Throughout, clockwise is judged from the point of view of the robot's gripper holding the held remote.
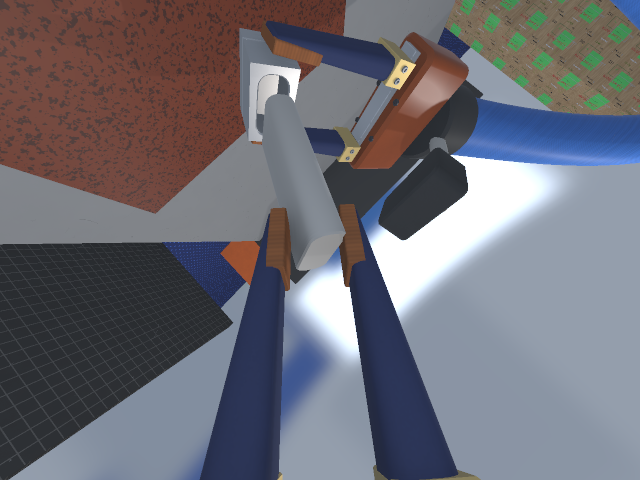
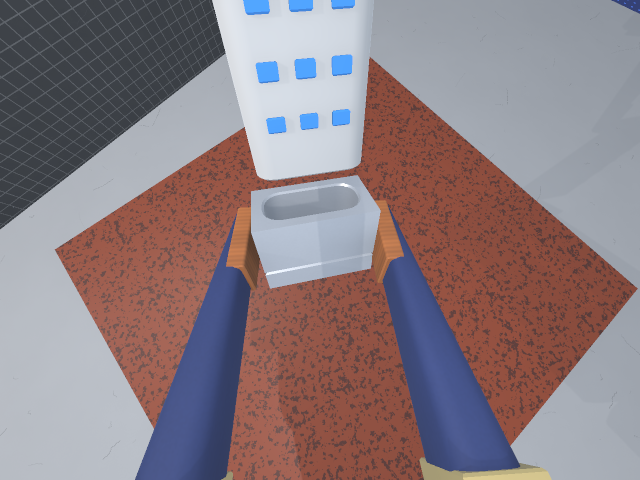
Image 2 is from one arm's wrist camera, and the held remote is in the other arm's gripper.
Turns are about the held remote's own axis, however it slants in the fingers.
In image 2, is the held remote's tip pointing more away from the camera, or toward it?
Away

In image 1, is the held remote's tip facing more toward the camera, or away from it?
Away

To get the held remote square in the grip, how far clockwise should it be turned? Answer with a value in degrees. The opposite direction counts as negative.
-17

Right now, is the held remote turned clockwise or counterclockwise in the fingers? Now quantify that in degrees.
Clockwise, 17°
